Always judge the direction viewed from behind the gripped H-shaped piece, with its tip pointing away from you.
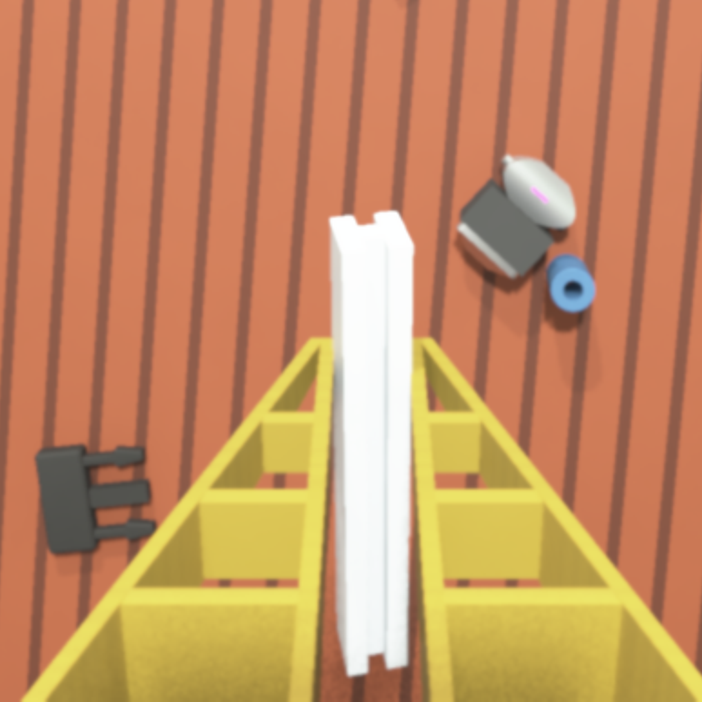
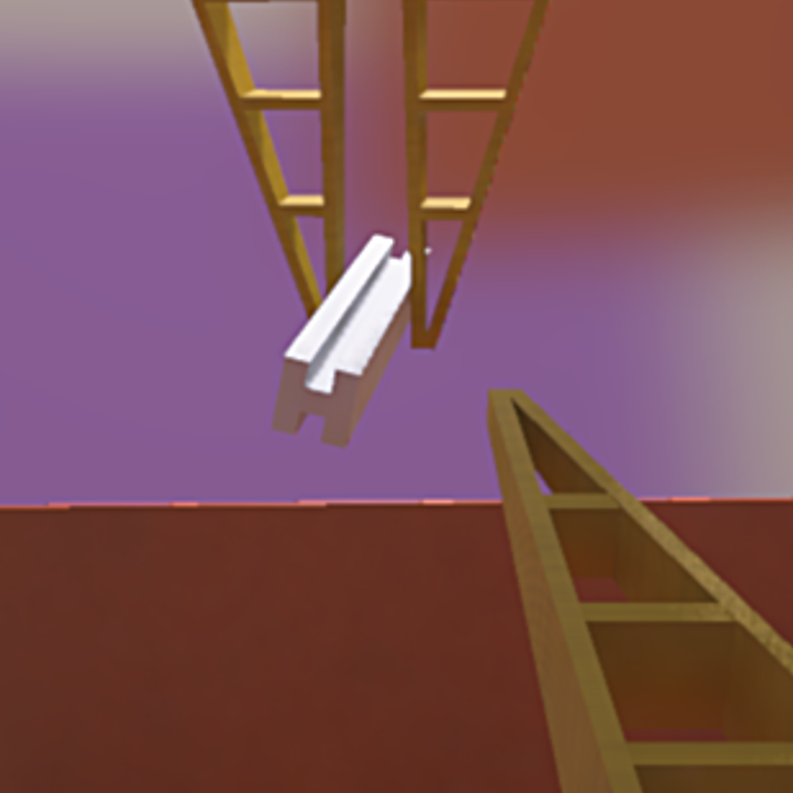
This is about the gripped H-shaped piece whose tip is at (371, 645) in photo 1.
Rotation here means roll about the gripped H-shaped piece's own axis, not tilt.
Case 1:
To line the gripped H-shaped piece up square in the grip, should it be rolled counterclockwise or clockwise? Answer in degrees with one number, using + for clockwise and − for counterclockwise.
12
